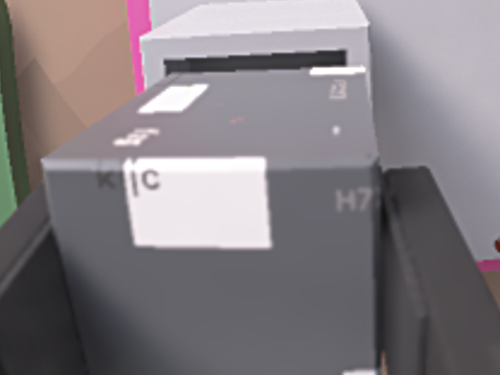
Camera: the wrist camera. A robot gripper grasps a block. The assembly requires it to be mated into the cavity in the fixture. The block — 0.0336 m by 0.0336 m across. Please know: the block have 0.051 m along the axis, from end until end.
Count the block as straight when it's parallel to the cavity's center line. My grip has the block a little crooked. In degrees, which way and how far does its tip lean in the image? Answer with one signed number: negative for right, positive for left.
-3°
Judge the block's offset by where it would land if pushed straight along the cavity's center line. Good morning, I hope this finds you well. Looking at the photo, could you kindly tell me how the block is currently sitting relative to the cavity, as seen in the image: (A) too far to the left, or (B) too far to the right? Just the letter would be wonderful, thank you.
B
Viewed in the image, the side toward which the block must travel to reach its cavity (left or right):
Left
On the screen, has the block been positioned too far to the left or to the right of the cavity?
It has been positioned too far to the right.
